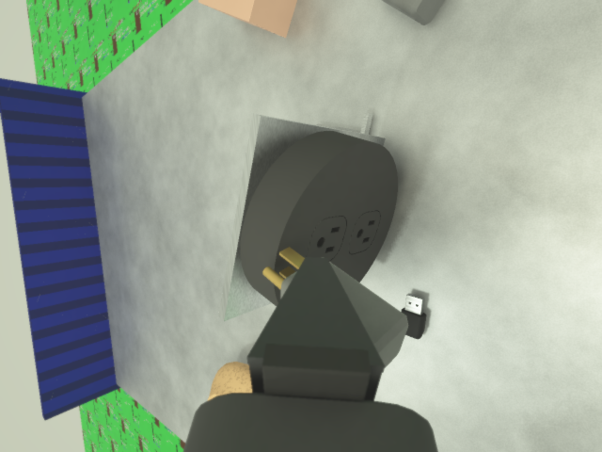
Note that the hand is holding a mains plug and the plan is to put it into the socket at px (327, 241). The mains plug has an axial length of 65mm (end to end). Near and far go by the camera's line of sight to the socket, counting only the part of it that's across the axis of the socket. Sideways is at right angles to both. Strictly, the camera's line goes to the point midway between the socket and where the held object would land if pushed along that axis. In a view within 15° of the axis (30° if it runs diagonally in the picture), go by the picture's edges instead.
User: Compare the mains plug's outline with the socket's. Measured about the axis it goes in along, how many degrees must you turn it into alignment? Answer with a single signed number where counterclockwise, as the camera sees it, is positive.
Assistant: -19 degrees
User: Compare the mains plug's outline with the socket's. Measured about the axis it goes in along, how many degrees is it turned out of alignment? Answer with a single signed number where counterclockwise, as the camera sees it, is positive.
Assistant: +19 degrees
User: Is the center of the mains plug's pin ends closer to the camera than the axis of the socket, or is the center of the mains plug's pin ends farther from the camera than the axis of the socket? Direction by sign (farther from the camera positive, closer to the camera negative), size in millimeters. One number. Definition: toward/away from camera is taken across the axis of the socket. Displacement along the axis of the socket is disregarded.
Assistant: -33.3
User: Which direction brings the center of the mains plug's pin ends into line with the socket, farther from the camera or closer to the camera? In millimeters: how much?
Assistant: 33.3 mm farther
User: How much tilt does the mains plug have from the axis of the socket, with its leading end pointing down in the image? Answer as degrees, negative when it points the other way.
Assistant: -4
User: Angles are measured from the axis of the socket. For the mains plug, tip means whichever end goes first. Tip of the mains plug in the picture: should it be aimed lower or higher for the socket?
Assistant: lower
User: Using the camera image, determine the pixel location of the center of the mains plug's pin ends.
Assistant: (275, 264)
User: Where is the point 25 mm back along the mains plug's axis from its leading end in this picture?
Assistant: (311, 294)
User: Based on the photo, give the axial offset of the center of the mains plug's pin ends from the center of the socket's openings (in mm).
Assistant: 1.8
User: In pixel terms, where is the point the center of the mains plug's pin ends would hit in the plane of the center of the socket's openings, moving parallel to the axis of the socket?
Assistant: (273, 263)
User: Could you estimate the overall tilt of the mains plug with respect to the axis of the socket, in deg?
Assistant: 4
